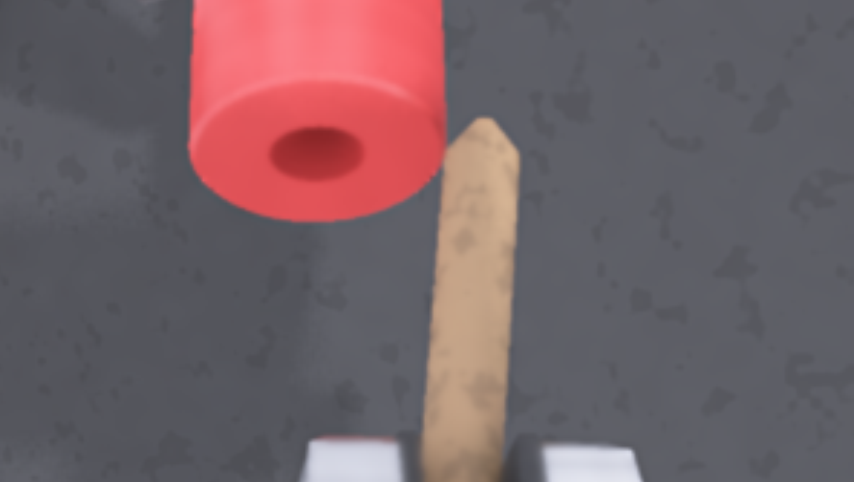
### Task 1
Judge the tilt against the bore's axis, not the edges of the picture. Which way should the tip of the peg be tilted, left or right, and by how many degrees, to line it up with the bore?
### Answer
Left, 5.4 degrees
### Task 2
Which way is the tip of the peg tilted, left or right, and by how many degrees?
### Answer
Right, 5.4 degrees
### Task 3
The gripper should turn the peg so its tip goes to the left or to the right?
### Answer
So the tip goes to the left.
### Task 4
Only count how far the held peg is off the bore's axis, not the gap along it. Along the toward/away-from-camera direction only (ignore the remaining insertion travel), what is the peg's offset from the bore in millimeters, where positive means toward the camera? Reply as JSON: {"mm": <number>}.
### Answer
{"mm": 3}
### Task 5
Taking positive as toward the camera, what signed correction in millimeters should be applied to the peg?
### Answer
-3 mm
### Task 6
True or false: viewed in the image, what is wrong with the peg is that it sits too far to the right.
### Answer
True
